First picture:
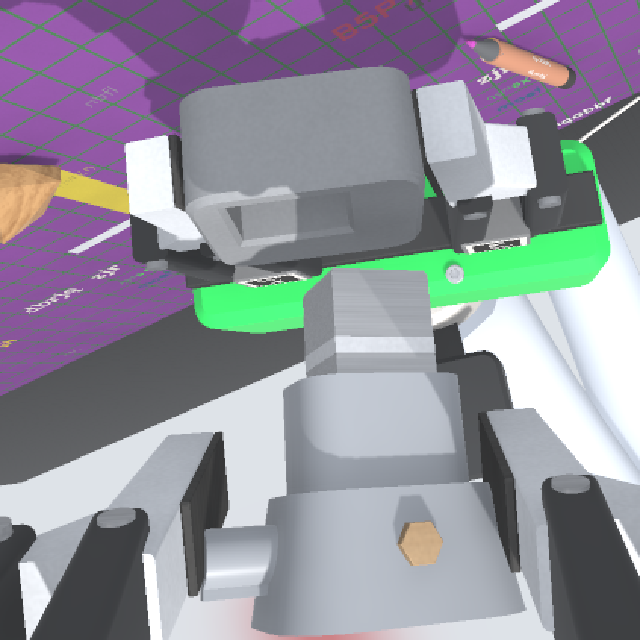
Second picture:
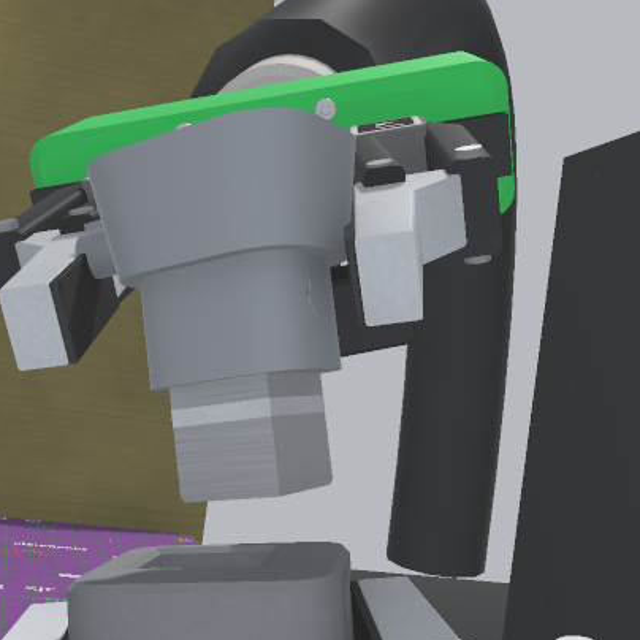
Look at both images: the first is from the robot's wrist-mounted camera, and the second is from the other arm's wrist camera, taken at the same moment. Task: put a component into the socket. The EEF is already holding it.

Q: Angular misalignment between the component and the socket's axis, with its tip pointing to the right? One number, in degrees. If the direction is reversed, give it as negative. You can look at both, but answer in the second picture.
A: 3
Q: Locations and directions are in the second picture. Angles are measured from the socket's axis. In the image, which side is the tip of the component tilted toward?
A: Right
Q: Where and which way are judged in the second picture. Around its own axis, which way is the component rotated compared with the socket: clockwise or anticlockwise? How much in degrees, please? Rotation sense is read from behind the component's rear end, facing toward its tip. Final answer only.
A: 22 deg clockwise
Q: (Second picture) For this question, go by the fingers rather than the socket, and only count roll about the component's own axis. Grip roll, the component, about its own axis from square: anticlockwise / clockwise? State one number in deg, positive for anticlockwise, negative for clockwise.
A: -22
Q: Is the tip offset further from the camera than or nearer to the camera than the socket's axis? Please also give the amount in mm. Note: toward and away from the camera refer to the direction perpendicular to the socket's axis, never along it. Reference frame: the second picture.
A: 9 mm nearer
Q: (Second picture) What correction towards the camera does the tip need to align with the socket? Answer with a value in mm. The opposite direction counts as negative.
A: -9
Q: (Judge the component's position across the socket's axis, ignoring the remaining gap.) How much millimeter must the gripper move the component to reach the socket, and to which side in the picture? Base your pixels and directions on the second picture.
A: 9 mm to the left
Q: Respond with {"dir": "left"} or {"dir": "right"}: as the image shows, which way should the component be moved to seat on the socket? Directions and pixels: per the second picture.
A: {"dir": "left"}
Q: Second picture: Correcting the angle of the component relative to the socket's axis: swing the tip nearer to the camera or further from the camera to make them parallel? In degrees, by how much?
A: 1 deg further
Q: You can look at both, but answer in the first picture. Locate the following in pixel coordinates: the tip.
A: (362, 282)
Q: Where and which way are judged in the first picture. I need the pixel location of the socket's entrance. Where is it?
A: (290, 221)
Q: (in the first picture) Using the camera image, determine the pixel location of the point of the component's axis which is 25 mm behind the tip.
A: (373, 436)
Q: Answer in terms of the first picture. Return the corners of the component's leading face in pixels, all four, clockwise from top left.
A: (305, 293), (332, 267), (423, 270), (388, 295)
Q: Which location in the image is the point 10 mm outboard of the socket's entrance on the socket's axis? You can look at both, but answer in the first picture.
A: (297, 280)
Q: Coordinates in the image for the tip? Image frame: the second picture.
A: (258, 493)
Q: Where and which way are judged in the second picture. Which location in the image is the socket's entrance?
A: (203, 556)
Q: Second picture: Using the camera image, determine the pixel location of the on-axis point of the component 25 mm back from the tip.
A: (240, 325)
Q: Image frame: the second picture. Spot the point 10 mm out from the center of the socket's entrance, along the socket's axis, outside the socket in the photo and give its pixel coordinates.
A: (199, 491)
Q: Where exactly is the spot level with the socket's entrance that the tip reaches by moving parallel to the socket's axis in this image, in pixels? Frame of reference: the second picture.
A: (262, 562)
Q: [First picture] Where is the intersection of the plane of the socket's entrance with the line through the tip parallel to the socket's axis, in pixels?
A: (355, 226)
